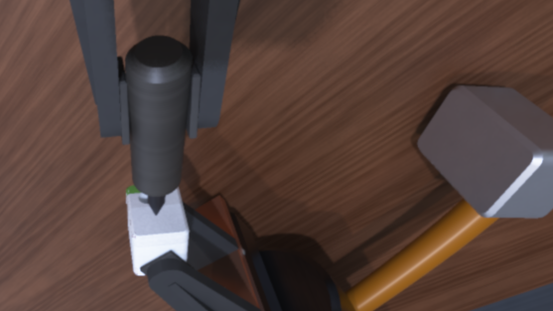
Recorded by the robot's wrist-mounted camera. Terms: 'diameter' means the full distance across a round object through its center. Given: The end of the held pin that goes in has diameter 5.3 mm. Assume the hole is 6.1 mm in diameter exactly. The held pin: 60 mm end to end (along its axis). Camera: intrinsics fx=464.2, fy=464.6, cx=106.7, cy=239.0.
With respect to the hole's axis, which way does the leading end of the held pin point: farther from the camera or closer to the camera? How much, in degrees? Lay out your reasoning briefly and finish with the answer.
If it were straight, the held pin would be seen about 45° from end-on
It's seen about 32° from end-on
Its tail end leans 45 - 32 = 13° closer to the camera, so its leading end points farther from the camera
=> Farther, 13°
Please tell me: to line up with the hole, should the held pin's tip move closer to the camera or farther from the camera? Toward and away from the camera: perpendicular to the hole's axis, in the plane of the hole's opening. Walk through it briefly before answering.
Leading end at (156, 214), hole at (147, 197)
Gap along the axis ≈ 7.7 mm
Pushed straight in, it lands at (156, 231)
Its miss has a component of 34.1 px closer to the camera
Scale that way ≈ 2.12 px/mm
Offset = 34.1 / 2.12 = 16.1 mm
=> Farther
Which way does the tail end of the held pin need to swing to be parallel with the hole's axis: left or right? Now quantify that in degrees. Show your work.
Leading end at (156, 214)
50 mm back along its center line: (157, 90)
If it were straight, that would be at (155, 58)
The difference has a component of 1.1 px right
At about 4.55 px/mm, that's 1.1 / 4.55 = 0.2 mm
Its tail end leans asin(0.2 / 50) = 0° that way
=> 0°
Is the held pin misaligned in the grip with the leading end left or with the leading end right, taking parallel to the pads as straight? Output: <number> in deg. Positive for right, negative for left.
1
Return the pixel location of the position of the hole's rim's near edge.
(147, 203)
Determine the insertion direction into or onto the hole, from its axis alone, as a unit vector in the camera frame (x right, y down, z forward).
[0.08, 0.67, 0.74]
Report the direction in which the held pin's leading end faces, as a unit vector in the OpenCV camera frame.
[0.08, 0.48, 0.87]
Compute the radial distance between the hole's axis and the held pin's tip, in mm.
16.3 mm
